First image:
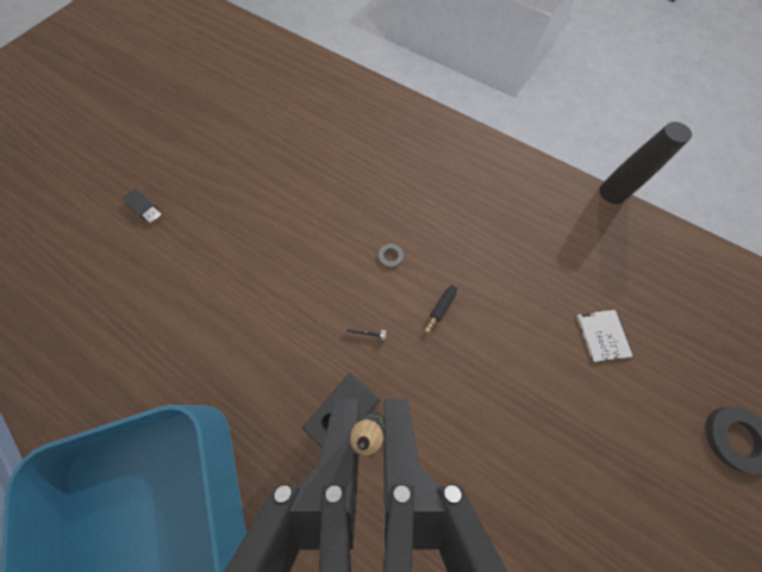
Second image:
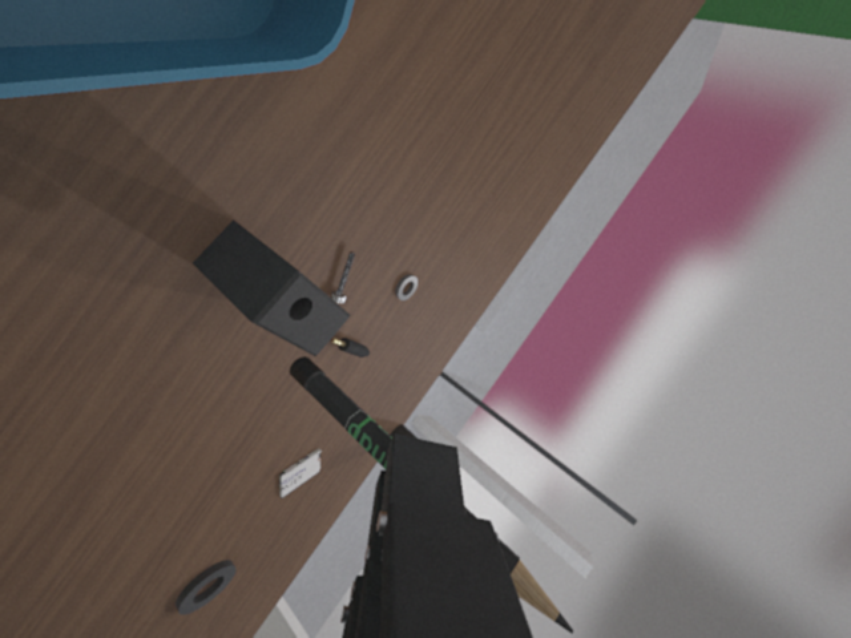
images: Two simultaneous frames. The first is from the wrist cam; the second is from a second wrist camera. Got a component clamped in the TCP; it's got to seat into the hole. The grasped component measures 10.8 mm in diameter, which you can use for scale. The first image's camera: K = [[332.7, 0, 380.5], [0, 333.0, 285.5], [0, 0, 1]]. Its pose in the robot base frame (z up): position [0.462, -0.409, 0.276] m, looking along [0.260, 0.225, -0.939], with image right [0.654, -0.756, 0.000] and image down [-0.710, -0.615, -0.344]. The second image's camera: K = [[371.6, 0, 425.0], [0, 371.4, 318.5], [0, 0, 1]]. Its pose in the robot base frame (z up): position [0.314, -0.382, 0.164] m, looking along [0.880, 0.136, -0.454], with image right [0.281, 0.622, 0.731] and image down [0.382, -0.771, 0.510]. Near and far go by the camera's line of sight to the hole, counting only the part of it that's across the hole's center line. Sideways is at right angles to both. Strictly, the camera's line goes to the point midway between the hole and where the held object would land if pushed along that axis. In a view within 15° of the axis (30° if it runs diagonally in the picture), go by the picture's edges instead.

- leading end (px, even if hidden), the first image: (375, 421)
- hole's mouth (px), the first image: (330, 422)
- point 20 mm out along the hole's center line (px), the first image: (325, 424)
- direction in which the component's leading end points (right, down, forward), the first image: [0.01, 0.34, 0.94]
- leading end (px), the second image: (298, 365)
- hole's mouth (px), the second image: (301, 309)
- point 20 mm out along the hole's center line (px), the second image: (330, 334)
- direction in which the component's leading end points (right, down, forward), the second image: [-0.73, -0.50, 0.46]
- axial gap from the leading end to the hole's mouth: 3.4 mm
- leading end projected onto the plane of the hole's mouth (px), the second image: (294, 361)
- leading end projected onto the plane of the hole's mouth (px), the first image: (375, 421)

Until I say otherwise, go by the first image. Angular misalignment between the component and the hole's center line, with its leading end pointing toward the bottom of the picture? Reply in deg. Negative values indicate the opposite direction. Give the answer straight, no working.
0
